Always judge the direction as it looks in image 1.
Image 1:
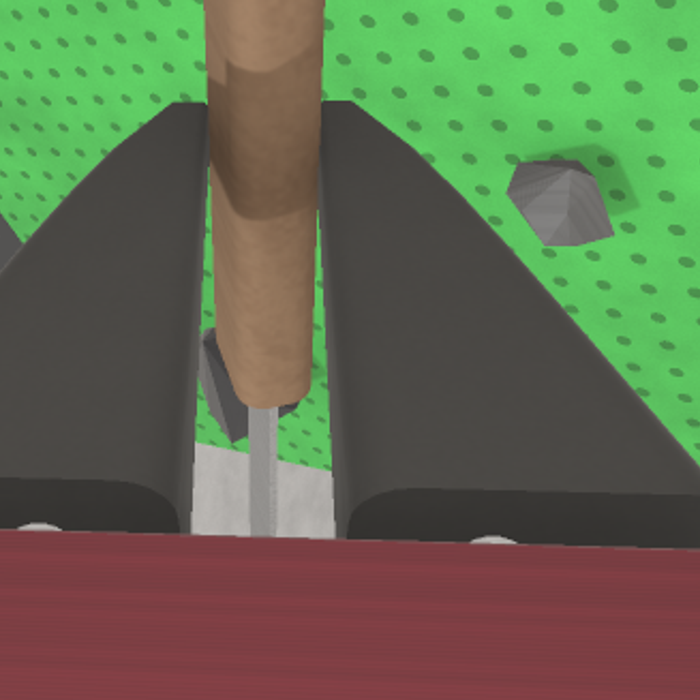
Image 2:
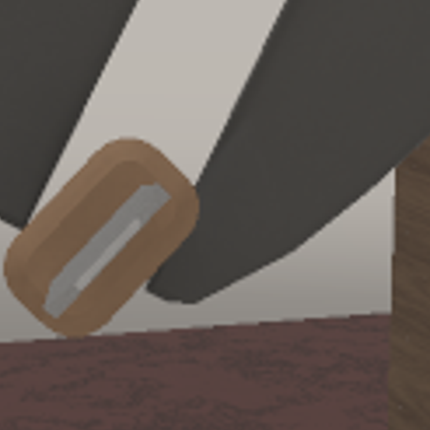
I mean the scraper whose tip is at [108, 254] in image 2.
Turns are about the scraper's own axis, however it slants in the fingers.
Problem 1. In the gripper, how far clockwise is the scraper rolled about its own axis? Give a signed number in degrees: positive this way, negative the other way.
-17

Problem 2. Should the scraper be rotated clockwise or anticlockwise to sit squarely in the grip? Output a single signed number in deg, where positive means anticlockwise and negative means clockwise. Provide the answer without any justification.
-17
